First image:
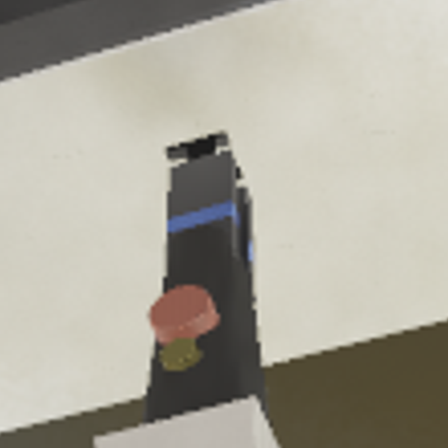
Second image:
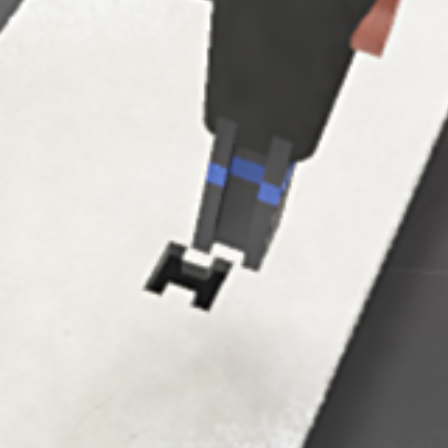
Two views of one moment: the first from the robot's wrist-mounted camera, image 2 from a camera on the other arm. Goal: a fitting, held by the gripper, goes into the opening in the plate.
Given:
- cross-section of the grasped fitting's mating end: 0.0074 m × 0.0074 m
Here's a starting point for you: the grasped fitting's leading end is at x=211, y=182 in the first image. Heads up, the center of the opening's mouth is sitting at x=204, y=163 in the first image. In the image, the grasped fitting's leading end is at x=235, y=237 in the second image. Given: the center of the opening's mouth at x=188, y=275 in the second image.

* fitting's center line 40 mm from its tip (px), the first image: x=210, y=426
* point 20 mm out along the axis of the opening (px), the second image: x=198, y=146
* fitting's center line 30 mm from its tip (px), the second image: x=288, y=16
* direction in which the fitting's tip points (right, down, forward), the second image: [-0.16, 0.65, 0.75]
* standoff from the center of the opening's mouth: 10.9 mm
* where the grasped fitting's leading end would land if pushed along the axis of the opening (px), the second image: x=228, y=304
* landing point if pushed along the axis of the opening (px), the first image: x=206, y=124

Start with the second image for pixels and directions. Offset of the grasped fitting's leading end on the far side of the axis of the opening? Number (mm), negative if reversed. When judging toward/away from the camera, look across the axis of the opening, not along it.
-3.5

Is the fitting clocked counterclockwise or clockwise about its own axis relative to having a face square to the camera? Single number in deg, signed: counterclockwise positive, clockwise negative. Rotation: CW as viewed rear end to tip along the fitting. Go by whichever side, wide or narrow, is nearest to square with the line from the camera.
-9

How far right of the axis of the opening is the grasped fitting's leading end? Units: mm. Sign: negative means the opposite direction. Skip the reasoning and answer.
4.6

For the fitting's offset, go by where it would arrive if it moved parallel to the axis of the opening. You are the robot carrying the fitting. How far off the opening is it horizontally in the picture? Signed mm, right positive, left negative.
+4.6 mm

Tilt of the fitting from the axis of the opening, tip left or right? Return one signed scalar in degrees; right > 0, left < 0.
-5

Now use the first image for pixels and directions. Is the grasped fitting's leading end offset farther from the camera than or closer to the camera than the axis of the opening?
closer

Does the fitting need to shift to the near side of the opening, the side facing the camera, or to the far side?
far
